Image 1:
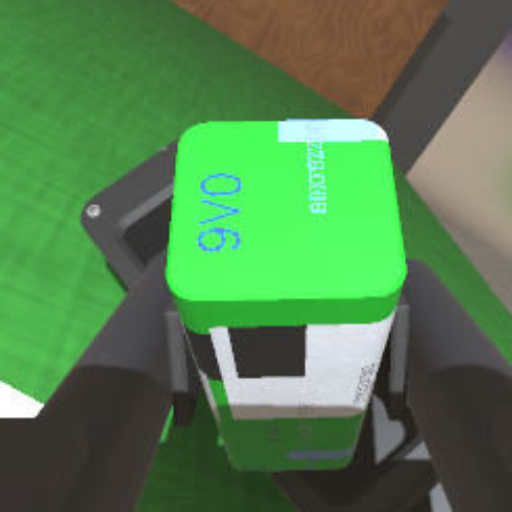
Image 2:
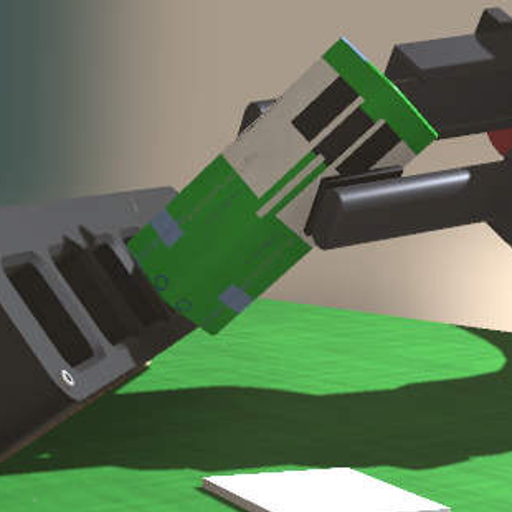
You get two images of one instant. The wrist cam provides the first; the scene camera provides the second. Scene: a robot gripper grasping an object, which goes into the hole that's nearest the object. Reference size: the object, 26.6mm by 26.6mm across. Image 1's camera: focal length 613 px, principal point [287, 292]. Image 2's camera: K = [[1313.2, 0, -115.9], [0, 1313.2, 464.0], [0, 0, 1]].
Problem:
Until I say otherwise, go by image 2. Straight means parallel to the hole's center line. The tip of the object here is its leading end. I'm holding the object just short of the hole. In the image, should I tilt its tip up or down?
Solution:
Up
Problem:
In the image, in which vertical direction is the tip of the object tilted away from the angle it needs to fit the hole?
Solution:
Down
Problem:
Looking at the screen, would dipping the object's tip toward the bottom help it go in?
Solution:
No
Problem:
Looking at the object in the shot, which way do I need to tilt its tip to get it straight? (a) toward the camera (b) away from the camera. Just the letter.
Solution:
b
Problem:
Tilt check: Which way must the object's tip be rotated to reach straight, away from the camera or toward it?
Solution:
The tip must be rotated 3° away from the camera.
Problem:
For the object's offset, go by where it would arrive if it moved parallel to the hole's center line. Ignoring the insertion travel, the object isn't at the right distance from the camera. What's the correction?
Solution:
Move it farther from the camera.
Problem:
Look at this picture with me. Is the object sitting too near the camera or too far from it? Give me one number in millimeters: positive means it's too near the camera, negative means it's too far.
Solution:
+7 mm
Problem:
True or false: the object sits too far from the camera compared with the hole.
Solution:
False
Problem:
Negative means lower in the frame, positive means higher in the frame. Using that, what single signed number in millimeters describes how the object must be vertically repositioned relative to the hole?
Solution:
+9 mm
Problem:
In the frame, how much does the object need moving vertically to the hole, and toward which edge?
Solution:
9 mm, toward the top edge
